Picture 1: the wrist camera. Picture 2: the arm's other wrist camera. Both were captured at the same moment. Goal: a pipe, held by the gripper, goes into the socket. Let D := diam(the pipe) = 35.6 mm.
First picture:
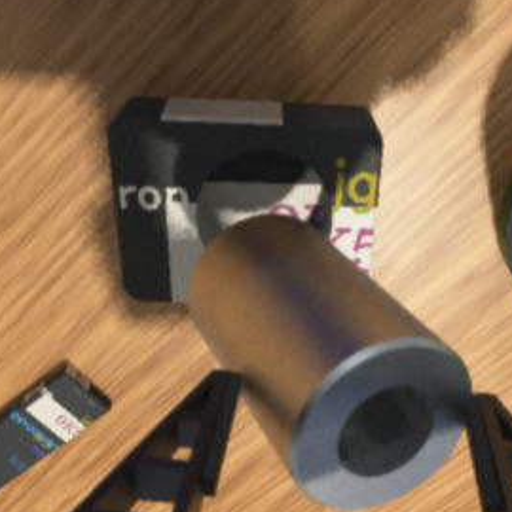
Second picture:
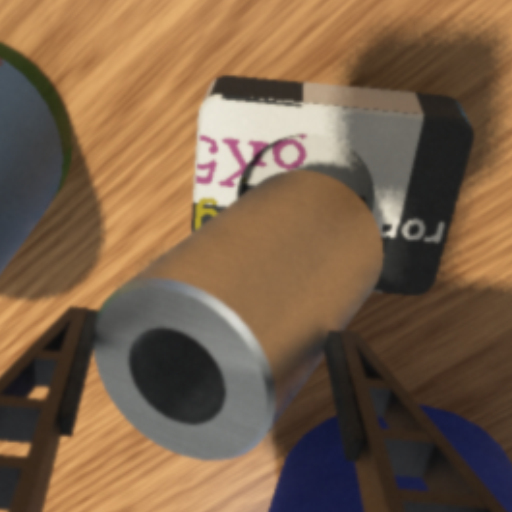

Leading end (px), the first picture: (264, 288)
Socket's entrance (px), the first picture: (264, 219)
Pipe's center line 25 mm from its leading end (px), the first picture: (308, 340)
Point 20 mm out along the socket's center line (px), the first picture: (264, 249)
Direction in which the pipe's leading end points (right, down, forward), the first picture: [-0.42, -0.53, 0.74]
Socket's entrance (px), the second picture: (304, 200)
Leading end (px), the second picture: (304, 247)
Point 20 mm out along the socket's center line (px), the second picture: (303, 233)
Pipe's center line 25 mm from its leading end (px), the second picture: (258, 294)
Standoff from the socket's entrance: 34.3 mm
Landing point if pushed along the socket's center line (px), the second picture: (306, 188)
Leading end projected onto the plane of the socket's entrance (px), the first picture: (264, 232)

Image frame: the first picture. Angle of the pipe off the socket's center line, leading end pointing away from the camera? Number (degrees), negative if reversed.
0

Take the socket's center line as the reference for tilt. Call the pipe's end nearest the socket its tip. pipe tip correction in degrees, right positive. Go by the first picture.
21

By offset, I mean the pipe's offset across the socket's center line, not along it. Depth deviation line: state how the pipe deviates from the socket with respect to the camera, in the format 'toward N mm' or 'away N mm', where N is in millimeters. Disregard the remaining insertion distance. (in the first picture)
away 3.4 mm

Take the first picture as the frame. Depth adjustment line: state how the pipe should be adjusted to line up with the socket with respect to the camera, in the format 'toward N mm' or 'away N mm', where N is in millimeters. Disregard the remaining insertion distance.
toward 3.4 mm

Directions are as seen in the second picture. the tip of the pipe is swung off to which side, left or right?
right

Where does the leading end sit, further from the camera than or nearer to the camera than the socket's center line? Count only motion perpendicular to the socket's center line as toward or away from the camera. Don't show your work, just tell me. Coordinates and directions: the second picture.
Nearer

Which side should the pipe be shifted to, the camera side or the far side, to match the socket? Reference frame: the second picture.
The far side, 3.4 mm.
